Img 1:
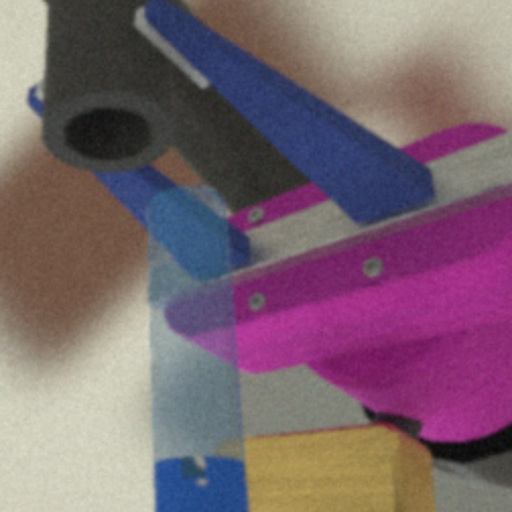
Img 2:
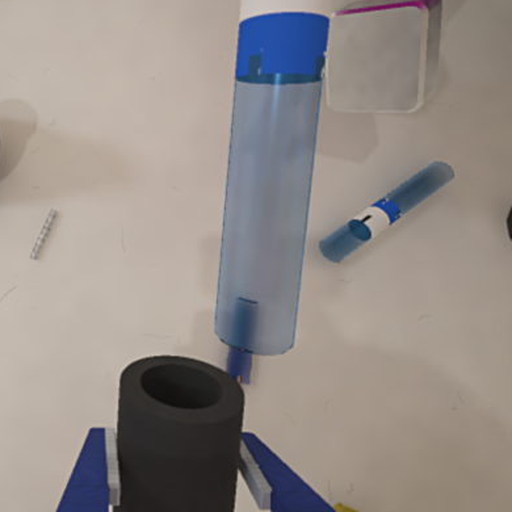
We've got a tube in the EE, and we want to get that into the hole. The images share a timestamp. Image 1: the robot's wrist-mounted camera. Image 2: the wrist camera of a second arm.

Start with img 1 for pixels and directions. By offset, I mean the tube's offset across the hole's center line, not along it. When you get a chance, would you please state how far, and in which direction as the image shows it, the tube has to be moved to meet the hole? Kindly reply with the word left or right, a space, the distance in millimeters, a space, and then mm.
left 15.0 mm
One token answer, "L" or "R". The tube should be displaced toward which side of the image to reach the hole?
L
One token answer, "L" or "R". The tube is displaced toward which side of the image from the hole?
R
